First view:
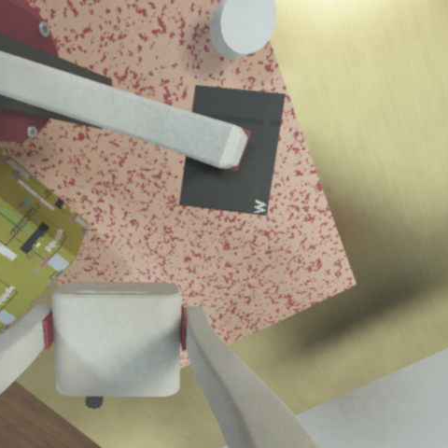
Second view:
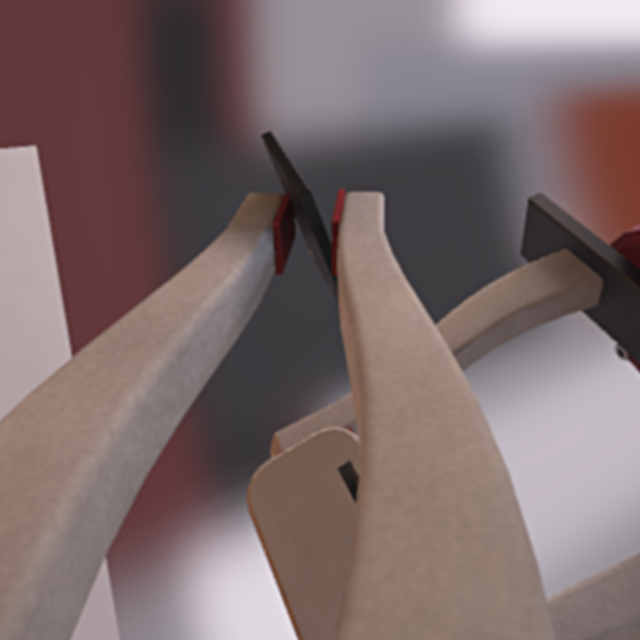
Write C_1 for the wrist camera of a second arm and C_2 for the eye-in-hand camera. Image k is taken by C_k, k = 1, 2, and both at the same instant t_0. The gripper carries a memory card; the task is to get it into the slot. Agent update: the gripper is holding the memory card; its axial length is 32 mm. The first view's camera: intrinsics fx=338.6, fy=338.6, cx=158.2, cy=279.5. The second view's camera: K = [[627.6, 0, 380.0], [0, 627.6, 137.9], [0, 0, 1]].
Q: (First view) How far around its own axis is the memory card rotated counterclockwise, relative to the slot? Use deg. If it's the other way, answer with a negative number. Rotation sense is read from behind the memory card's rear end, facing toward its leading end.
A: -5
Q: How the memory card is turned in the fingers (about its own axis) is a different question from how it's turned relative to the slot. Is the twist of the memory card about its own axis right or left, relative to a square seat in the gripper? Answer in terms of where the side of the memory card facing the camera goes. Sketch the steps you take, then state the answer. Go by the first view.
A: Across its leading end, its midline runs from [179, 204] to [266, 215]
Square in the fingers, that would run from [183, 208] to [266, 212]
So it's rolled about 25° right
=> right
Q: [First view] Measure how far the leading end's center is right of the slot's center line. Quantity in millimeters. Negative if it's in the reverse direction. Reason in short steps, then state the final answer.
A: Leading end at [222, 210], slot at [114, 292]
Gap along the axis ≈ 25.9 mm
Pushed straight in, it lands at [218, 301]
Its miss has a component of 103.5 px right
Scale that way ≈ 3.27 px/mm
Offset = 103.5 / 3.27 = 31.7 mm
=> 31.7
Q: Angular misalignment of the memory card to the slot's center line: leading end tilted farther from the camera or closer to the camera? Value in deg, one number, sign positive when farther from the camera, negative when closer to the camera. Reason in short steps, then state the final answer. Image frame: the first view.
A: Leading end at [222, 210]
30 mm back along its center line: [238, 98]
If it were straight, that would be at [227, 92]
The difference has a component of 4.9 px farther from the camera
At about 1.56 px/mm, that's 4.9 / 1.56 = 3.1 mm
Its rear end leans asin(3.1 / 30) = 6° that way, so its leading end points closer to the camera
=> -6
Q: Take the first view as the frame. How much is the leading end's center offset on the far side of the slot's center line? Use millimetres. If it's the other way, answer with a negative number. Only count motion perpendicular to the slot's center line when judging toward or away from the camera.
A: -11.2
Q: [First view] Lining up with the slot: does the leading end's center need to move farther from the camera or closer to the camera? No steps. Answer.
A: farther
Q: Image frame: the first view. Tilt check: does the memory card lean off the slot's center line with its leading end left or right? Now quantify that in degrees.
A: left, 7°
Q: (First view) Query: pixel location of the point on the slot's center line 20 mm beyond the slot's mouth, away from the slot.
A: [113, 229]
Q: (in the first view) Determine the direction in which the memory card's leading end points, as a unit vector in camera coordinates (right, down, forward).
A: [-0.13, 0.99, 0.07]
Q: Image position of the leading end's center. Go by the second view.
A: [335, 286]
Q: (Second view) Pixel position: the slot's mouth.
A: [374, 522]
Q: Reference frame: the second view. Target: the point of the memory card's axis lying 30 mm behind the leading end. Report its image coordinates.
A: [286, 168]
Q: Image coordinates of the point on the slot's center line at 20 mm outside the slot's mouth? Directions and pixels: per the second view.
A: [362, 466]
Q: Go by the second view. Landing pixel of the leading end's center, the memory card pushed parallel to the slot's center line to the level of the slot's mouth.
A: [351, 363]
